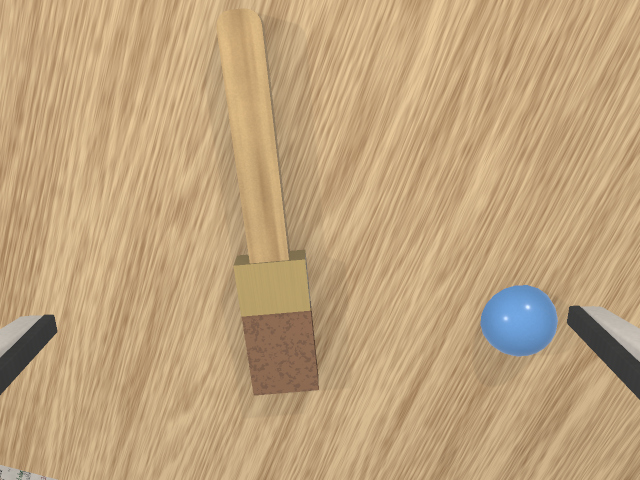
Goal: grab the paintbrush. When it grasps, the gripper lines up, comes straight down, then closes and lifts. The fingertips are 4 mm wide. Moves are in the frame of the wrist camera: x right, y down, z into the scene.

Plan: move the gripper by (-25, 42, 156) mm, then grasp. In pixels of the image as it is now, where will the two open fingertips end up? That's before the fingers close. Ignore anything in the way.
(163, 358) and (371, 354)

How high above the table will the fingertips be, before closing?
8 mm

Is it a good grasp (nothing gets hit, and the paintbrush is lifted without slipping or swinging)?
Yes

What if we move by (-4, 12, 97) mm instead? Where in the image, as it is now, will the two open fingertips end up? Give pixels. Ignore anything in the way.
(171, 315) and (438, 310)

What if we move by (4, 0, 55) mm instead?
(160, 294) and (497, 288)

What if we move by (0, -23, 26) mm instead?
(108, 214) and (518, 208)
